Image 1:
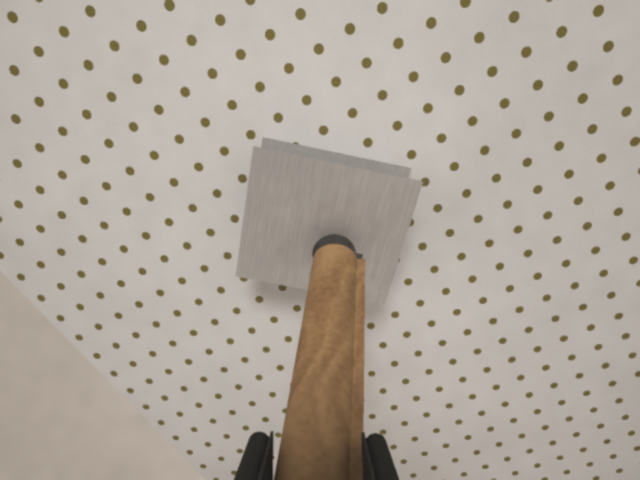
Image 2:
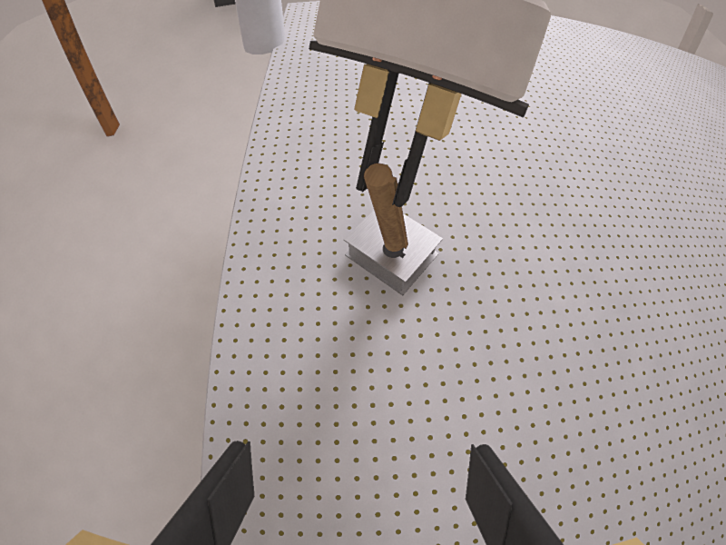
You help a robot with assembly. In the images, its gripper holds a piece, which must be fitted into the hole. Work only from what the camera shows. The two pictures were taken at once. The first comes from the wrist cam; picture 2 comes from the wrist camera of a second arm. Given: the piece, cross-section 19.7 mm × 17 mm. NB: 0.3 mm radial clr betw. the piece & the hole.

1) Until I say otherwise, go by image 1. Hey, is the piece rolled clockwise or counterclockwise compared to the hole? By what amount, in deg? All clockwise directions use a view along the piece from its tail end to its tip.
Counterclockwise, 11°

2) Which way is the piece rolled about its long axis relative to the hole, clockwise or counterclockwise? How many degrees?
Counterclockwise, 11°

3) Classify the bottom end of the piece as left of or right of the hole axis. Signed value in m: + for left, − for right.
-0.0004

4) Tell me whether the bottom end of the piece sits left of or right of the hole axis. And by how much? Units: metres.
Right, 0.0004 m

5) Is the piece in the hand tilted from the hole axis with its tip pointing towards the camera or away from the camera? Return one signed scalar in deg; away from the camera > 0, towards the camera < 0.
-13

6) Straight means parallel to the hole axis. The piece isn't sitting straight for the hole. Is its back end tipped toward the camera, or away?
Away

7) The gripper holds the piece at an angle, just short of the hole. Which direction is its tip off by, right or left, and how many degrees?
Right, 5 degrees

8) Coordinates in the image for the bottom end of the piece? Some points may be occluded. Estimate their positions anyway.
(335, 262)

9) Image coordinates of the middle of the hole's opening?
(333, 254)

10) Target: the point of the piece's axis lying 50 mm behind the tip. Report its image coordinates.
(323, 373)

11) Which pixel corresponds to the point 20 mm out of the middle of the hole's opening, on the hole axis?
(334, 277)

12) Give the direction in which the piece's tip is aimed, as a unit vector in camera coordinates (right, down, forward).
[0.10, -0.59, 0.80]

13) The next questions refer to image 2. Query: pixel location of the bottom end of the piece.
(394, 241)

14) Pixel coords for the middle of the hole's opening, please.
(393, 249)

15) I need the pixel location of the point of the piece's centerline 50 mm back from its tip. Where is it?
(387, 210)

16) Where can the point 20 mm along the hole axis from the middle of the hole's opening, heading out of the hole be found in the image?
(394, 234)

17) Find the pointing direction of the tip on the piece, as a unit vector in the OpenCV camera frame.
[0.17, 0.36, 0.92]

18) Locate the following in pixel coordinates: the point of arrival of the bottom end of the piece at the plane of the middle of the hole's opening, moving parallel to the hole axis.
(394, 248)

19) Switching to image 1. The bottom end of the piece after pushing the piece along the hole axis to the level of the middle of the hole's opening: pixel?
(335, 252)

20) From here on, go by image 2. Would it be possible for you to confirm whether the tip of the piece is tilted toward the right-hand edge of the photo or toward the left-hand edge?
It is tilted toward the right-hand edge.

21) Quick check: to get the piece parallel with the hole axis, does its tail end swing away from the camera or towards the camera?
Away

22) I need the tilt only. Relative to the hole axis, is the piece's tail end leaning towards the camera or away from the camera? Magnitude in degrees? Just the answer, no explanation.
Towards, 11°

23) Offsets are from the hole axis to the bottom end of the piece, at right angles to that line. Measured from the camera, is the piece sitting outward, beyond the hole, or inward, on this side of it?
Outward
